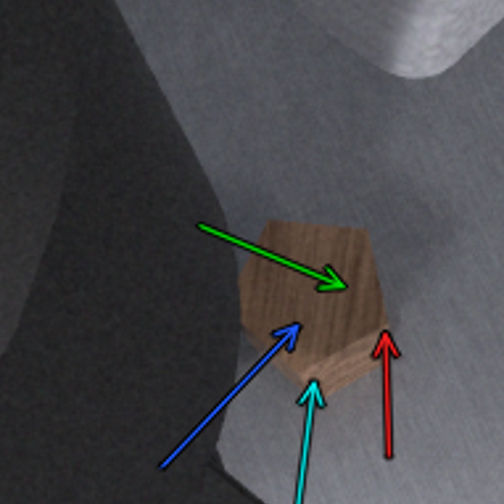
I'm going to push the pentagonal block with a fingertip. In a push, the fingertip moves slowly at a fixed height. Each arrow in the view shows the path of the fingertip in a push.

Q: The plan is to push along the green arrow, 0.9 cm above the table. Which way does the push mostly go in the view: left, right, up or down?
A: right

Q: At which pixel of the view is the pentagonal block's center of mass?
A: (317, 312)

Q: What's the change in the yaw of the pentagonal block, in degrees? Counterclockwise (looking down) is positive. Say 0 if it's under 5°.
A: -31
